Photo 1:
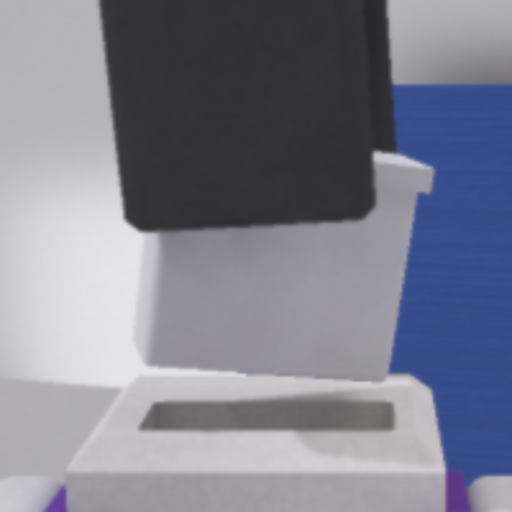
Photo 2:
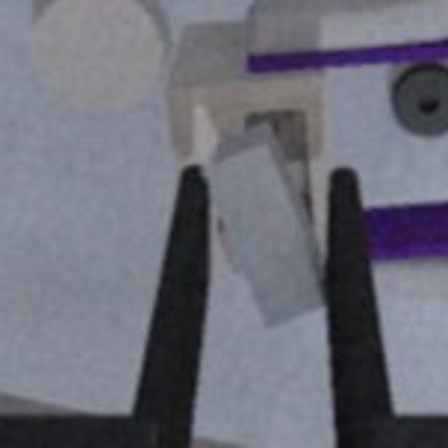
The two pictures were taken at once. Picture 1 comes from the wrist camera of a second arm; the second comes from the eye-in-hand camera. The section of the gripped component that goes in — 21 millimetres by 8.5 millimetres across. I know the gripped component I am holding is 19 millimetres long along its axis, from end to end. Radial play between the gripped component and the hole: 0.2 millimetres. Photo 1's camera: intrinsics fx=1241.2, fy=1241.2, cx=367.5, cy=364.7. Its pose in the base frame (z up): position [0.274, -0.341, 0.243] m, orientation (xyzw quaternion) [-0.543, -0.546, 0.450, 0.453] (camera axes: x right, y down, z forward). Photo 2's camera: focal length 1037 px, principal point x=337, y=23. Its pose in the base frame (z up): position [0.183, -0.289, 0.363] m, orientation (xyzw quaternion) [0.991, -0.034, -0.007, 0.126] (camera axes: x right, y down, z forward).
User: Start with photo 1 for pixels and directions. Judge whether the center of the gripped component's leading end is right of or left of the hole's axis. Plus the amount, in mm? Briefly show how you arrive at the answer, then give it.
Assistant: Leading end at x=259, y=361, hole at x=270, y=415
Gap along the axis ≈ 4.3 mm
Pushed straight in, it lands at x=260, y=409
Its miss has a component of 9.6 px left
Scale that way ≈ 11.64 px/mm
Offset = 9.6 / 11.64 = 0.8 mm
Answer: 0.8 mm left

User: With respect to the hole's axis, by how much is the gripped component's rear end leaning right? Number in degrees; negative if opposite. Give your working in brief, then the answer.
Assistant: Leading end at x=259, y=361
10 mm back along its center line: x=274, y=248
If it were straight, that would be at x=256, y=246
The difference has a component of 18.3 px right
At about 11.95 px/mm, that's 18.3 / 11.95 = 1.5 mm
Its rear end leans asin(1.5 / 10) = 9° that way, so its leading end points left
Answer: 9

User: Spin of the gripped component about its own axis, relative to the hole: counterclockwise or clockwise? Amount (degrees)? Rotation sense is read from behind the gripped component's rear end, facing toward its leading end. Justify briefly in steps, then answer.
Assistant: Across its leading end, its midline runs from x=136, y=353 to x=374, y=370
Matched to the hole, that would run from x=137, y=343 to x=379, y=379
So it's rolled about 17° counterclockwise
Answer: 17° counterclockwise

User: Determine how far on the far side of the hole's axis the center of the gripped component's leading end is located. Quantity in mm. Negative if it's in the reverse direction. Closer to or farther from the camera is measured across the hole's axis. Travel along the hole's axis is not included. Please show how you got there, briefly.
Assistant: Photo 1: leading end at x=259, y=361, hole at x=270, y=415
Photo 2: leading end at x=269, y=197, hole at x=280, y=178
Let g be the gap along the axis, d the offset away from photo 1's camera, and s the offset to the right in photo 1
s ≈ -0.8 mm
In photo 1 it looks 4.7 mm out along the axis: 0.96 g + 0.29 d = 4.7
In photo 2 it looks -1.7 mm across the axis (right is positive): -0.99 d - 0.14 s = -1.7
Solving: g = 4.3 mm, d = 1.8 mm
Answer: 1.8

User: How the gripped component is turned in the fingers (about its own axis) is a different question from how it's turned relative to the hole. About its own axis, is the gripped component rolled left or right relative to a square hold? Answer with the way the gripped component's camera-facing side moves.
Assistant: Right
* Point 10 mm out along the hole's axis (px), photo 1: x=267, y=301
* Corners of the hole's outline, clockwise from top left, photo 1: x=153, y=401, x=394, y=401, x=396, y=431, x=135, y=431
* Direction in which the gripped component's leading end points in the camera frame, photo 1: [-0.15, 0.96, 0.25]
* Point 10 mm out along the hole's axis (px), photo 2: x=281, y=206
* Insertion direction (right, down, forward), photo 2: [-0.07, -0.25, 0.97]
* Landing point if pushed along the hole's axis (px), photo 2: x=269, y=185
